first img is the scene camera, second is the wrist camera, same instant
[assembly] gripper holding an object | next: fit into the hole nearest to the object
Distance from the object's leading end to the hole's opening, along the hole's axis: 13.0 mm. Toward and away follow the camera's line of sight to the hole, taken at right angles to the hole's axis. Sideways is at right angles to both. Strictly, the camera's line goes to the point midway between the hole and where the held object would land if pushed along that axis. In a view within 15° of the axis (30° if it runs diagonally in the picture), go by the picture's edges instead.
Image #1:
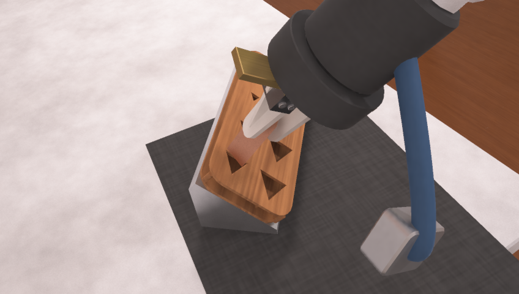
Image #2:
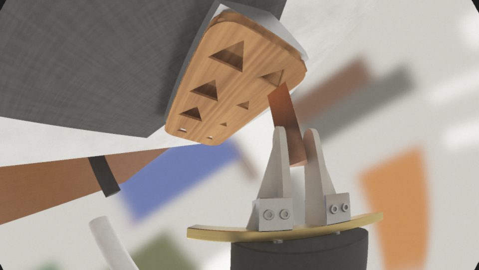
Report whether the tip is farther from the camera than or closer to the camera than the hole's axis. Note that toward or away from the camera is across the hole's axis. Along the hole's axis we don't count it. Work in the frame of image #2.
Farther

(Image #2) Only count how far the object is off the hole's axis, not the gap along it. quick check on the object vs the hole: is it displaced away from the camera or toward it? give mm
away from the camera, 1.7 mm

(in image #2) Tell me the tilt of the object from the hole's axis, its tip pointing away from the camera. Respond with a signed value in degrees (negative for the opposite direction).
-5

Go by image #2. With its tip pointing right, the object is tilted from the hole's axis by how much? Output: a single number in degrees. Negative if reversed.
-6

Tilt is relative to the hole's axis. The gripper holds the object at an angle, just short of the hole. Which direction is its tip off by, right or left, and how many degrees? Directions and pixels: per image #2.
Left, 6 degrees

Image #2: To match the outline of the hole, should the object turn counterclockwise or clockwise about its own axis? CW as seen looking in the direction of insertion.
Clockwise

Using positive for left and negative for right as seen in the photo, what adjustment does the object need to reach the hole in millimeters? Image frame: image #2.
+4.6 mm

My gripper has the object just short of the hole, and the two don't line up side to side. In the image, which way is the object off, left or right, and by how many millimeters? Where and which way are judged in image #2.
Right, 4.6 mm

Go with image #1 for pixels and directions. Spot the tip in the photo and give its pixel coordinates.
[239, 155]

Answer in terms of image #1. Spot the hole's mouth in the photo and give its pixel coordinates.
[235, 162]

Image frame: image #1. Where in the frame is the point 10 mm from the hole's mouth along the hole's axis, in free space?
[241, 157]

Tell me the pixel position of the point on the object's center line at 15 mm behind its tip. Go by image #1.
[246, 145]

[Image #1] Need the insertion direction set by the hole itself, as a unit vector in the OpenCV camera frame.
[-0.58, 0.48, 0.66]

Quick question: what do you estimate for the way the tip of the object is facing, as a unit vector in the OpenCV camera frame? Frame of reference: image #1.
[-0.46, 0.53, 0.71]

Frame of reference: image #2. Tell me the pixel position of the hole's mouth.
[273, 78]

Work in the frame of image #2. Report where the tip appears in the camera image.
[281, 91]

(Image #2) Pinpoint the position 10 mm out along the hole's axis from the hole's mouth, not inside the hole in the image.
[274, 87]

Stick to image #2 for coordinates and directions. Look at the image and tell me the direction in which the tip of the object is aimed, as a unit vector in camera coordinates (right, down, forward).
[-0.10, -0.91, 0.39]

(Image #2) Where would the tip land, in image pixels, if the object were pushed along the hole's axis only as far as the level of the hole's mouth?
[279, 79]

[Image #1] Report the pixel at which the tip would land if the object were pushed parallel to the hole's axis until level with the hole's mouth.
[230, 162]

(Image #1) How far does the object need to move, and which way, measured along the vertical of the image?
3.1 mm toward the bottom

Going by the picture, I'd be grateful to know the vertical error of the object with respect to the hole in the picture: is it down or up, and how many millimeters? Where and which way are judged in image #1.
Up, 3.1 mm
